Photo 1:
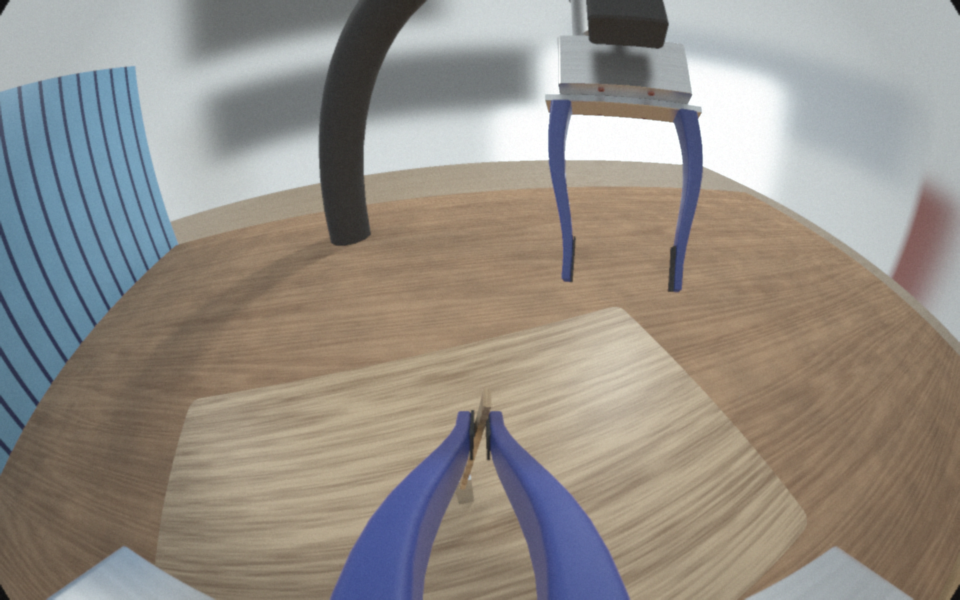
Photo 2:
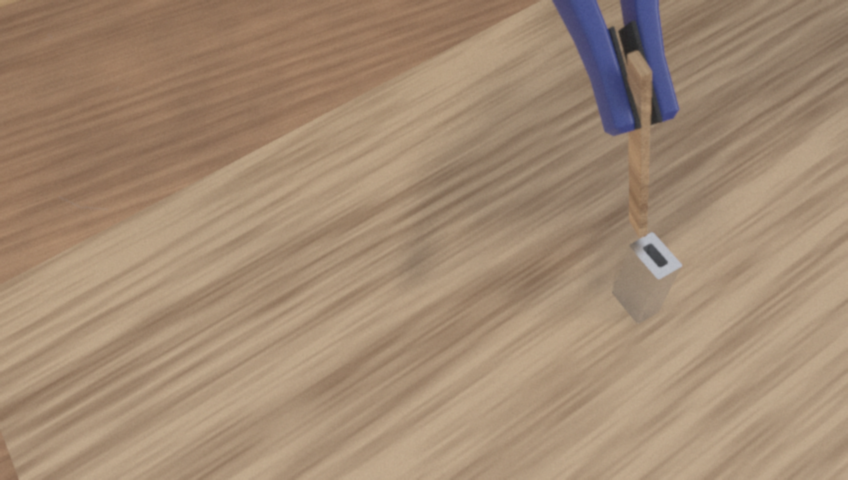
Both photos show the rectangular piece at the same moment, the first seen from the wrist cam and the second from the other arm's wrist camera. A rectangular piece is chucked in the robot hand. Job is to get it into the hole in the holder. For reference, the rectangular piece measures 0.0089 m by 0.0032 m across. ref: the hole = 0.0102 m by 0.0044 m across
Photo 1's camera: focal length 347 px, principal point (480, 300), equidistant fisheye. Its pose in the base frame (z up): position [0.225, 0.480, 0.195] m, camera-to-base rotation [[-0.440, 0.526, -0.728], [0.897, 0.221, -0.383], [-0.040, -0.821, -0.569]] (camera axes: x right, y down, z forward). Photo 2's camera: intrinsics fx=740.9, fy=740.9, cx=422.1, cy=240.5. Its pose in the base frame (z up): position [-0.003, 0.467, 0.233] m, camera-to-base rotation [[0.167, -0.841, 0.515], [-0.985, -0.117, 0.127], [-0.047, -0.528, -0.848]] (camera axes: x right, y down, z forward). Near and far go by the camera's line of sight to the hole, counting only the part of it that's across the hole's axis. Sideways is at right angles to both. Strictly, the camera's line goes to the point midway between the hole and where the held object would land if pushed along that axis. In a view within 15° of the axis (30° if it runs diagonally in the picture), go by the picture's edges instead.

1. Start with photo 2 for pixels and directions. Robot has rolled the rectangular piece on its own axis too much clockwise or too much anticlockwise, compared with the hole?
clockwise

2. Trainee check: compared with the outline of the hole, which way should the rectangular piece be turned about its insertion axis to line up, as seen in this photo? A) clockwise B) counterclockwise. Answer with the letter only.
B

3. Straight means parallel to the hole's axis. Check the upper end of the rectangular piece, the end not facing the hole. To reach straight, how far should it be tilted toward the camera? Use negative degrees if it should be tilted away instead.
-6°

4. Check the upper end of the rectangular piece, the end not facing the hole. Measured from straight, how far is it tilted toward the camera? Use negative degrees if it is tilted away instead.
6°

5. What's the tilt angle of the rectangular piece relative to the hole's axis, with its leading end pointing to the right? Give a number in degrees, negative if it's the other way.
9

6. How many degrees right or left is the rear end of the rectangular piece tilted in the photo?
9° left.

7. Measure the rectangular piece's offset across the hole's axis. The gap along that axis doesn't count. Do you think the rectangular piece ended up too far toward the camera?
No

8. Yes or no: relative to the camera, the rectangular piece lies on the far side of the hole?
Yes
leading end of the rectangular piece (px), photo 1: (462, 482)
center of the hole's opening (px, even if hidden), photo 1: (459, 469)
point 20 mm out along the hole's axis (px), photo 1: (456, 453)
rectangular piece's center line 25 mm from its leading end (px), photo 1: (467, 464)
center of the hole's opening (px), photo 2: (655, 255)
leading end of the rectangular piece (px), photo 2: (638, 227)
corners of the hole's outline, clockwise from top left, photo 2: (641, 247), (651, 242), (669, 263), (659, 268)
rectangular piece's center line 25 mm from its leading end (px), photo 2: (638, 189)
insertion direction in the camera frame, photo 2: [0.05, 0.53, 0.85]
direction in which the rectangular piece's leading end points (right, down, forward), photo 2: [0.24, 0.49, 0.84]
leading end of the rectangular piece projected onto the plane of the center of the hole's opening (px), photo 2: (636, 233)
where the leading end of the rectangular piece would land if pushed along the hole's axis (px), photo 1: (463, 485)

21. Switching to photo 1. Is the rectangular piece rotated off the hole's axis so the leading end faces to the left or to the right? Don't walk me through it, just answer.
left
